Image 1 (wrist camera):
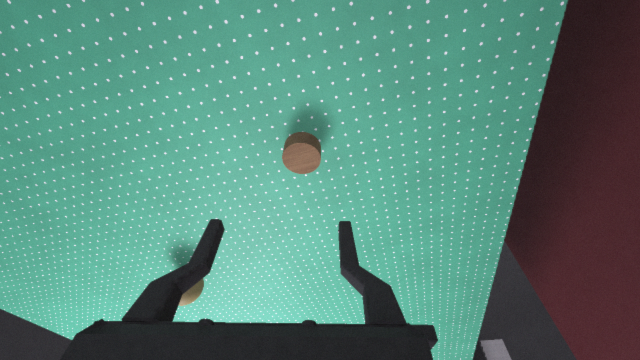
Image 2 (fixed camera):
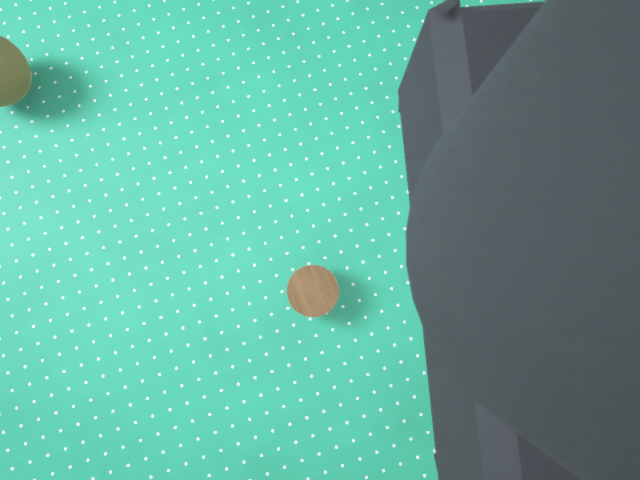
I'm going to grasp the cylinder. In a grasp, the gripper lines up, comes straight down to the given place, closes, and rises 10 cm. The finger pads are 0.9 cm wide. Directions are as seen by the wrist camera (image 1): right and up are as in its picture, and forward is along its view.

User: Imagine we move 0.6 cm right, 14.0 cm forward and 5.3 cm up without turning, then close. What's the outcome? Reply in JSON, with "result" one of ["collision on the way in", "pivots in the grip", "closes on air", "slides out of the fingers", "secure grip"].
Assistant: {"result": "secure grip"}
